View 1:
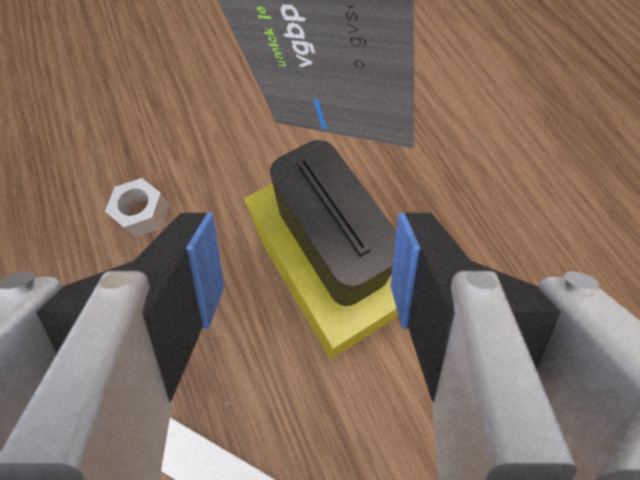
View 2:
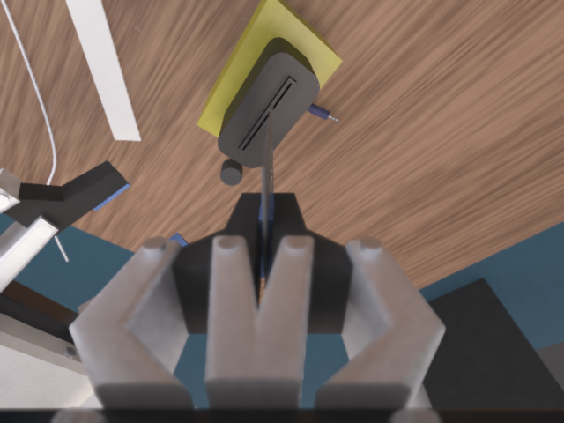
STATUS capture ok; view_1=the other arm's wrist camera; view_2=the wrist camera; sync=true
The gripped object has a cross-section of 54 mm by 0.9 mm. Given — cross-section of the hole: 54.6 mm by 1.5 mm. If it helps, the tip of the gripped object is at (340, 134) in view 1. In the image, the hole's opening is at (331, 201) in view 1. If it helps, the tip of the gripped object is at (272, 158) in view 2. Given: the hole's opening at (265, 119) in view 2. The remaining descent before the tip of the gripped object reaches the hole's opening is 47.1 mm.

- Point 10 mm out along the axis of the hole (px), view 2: (265, 126)
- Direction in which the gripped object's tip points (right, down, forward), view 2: [0.00, -0.49, 0.87]
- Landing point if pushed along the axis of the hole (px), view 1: (336, 196)
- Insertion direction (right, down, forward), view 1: [0.01, 0.37, 0.93]
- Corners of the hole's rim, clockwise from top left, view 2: (289, 83), (291, 85), (244, 149), (242, 148)
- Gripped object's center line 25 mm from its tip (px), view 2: (271, 176)
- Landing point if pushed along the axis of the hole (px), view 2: (270, 120)

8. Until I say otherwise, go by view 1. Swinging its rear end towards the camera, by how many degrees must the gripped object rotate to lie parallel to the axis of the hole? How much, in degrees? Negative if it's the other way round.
2

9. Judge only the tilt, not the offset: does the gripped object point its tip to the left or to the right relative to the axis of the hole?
Right

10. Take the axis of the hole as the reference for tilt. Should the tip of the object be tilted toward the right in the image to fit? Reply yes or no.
no
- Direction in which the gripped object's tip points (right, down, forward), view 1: [0.22, 0.41, 0.89]
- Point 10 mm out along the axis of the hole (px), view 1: (332, 191)

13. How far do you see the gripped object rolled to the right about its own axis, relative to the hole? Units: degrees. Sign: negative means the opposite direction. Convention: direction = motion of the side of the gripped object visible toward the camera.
36

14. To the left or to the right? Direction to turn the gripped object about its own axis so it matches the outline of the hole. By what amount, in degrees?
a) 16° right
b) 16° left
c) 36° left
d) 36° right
c

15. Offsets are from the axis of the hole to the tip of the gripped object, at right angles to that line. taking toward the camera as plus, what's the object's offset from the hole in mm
-3.0 mm

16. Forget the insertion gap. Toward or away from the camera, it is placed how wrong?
Too far away from the camera
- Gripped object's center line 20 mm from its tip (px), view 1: (329, 92)
